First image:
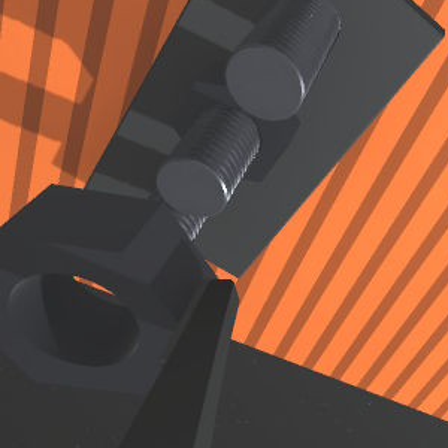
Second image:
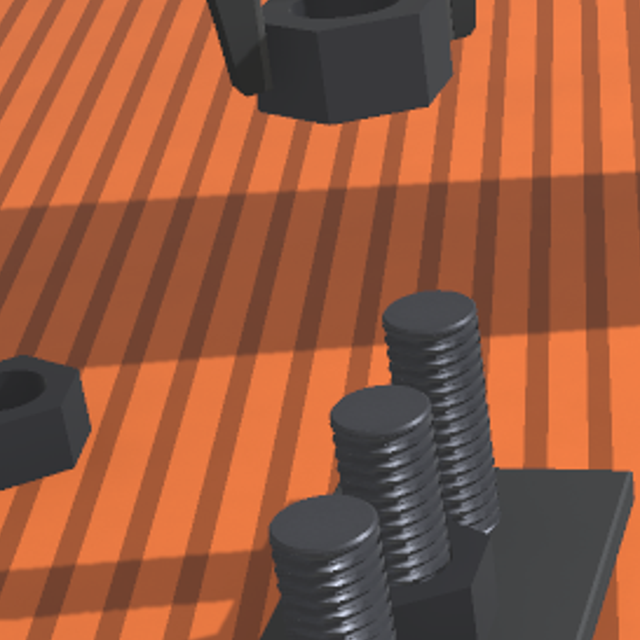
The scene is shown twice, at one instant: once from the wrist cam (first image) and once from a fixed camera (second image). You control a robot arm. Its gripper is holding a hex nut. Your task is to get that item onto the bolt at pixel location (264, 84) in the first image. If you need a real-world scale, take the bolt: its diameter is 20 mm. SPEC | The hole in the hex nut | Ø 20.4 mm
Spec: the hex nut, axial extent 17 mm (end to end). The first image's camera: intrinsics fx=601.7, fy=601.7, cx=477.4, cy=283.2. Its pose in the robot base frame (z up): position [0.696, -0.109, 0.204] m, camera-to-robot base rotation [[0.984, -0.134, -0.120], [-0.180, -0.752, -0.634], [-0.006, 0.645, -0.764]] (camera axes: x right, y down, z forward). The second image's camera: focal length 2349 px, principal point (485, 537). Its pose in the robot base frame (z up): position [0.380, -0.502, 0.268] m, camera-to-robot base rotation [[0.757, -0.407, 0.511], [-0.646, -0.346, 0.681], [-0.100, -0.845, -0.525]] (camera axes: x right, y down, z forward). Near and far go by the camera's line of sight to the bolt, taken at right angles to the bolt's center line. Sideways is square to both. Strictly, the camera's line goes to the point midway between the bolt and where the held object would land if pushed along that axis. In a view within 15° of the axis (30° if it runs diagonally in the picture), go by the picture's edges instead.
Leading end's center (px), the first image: (120, 265)
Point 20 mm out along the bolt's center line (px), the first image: (239, 120)
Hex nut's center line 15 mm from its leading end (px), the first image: (81, 315)
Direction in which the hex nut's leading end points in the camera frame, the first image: [-0.03, -0.59, 0.81]
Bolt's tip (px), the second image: (428, 310)
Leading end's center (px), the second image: (357, 94)
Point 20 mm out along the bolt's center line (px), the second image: (417, 219)
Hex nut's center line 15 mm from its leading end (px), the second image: (346, 13)
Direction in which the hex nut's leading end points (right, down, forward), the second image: [0.10, 0.88, 0.46]
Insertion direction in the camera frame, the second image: [0.10, 0.85, 0.52]
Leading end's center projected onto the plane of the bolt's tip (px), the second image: (393, 357)
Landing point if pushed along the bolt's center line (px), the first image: (216, 135)
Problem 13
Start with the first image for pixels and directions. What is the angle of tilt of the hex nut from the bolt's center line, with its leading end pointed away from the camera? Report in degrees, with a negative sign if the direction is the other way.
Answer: 4
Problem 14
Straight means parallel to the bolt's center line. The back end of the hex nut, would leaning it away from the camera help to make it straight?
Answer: Yes
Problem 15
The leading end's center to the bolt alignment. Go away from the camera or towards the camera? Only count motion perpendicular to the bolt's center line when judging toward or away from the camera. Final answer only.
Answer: Towards
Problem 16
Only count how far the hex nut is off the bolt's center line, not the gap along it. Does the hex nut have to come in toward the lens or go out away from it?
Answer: in
